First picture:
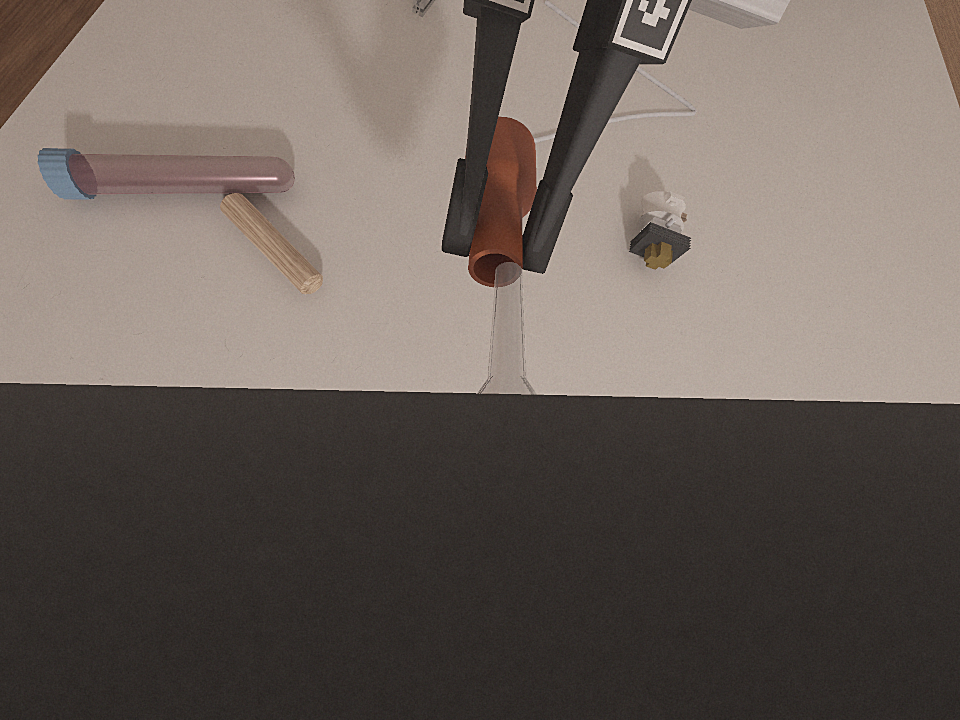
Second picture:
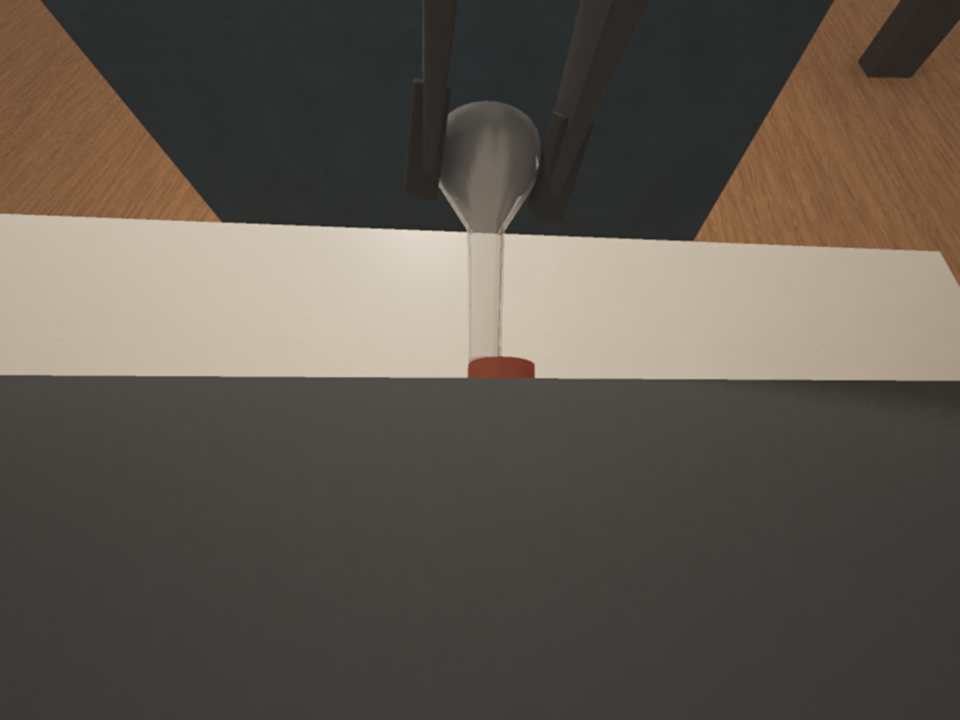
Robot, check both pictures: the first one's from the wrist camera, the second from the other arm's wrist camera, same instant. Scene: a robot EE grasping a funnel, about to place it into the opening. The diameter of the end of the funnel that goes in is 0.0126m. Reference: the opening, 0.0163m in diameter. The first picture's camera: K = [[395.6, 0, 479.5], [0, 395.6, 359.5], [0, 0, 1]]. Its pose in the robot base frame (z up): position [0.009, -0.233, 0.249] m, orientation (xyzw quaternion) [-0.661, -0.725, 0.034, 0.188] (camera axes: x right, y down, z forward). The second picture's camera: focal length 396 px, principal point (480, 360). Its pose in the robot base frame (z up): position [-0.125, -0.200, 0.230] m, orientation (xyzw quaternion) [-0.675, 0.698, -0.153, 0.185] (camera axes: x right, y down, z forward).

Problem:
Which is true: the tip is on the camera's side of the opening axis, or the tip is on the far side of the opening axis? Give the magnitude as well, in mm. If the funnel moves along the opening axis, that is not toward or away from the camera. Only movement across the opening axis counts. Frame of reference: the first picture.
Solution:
0.1 mm to the camera's side

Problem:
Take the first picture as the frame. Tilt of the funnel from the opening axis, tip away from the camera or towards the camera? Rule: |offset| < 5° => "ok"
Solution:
ok

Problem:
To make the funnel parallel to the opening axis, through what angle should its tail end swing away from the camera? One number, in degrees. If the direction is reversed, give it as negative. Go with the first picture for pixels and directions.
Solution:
0

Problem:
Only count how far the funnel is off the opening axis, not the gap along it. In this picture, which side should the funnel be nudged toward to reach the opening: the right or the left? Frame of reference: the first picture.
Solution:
It should be nudged toward the left.

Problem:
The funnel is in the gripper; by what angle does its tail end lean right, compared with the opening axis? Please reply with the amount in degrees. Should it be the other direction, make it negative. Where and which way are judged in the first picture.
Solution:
0

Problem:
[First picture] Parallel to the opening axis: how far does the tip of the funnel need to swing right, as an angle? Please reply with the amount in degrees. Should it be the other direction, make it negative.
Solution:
0

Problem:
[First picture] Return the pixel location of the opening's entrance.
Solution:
(495, 269)

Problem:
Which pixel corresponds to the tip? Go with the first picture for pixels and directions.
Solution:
(508, 271)

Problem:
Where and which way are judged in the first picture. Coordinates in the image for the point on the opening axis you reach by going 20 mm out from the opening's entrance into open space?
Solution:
(493, 311)

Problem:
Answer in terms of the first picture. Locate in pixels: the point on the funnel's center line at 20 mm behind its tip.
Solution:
(508, 314)

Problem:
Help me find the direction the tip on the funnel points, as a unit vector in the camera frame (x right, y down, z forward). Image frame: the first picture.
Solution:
[0.05, -0.86, 0.50]

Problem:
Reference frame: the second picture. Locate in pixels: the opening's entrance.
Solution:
(501, 365)

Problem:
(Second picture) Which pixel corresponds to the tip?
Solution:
(484, 360)

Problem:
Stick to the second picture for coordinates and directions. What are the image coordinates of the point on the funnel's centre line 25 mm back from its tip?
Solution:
(485, 285)

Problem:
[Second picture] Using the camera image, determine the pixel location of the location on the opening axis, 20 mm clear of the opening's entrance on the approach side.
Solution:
(501, 305)

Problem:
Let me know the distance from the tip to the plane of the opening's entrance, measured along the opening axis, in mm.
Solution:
1.1

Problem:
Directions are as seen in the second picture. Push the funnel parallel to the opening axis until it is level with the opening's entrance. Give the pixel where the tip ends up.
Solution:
(484, 364)

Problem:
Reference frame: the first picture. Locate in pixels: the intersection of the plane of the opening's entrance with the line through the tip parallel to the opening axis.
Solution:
(508, 269)

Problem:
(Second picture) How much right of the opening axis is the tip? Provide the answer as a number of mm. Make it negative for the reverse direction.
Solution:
-5.0

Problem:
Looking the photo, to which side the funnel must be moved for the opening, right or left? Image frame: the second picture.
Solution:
Right
